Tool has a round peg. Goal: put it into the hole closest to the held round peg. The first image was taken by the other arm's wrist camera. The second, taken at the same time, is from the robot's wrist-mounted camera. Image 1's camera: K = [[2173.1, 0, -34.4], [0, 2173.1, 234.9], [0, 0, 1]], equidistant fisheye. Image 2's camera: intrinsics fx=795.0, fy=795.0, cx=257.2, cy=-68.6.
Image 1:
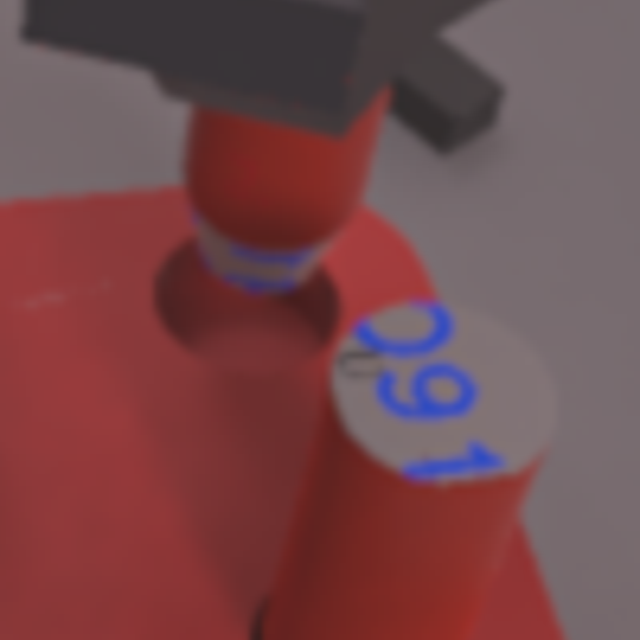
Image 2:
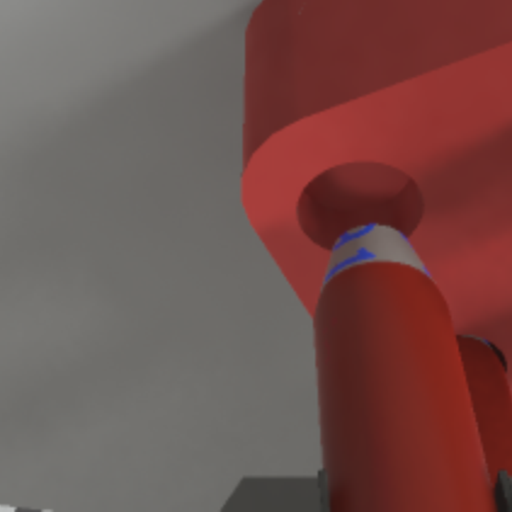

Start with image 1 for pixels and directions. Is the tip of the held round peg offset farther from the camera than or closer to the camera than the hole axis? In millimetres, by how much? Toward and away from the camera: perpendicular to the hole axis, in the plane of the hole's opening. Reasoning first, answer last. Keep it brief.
Image 1: tip at [258, 248], hole at [247, 298]
Image 2: tip at [371, 253], hole at [360, 210]
Let g be the gap along the axis, d the offset away from image 1's camera, and s the offset to the right in image 1
s ≈ 0.0 mm
In image 1 it looks 4.0 mm out along the axis: 0.67 g + 0.74 d = 4.0
In image 2 it looks 0.5 mm across the axis (right is positive): -0.99 d + 0.13 s = 0.5
Solving: g = 6.5 mm, d = -0.5 mm
Final answer: closer, 0.5 mm
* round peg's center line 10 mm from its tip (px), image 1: [276, 158]
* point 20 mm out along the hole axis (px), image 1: [284, 122]
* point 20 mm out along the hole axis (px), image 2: [383, 362]
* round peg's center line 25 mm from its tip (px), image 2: [406, 488]
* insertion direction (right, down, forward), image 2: [0.00, -0.45, 0.89]
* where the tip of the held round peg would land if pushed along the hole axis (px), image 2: [364, 210]
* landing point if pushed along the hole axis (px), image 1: [246, 303]
